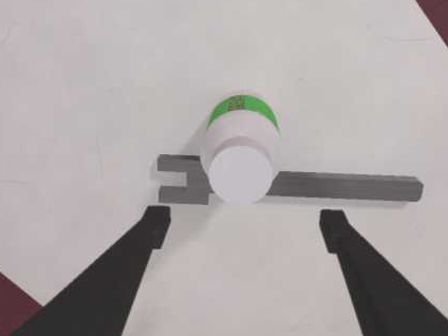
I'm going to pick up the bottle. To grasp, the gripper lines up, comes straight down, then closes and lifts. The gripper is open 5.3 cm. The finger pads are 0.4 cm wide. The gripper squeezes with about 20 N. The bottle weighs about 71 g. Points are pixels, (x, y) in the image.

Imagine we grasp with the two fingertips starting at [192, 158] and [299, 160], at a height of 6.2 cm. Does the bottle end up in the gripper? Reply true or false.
true
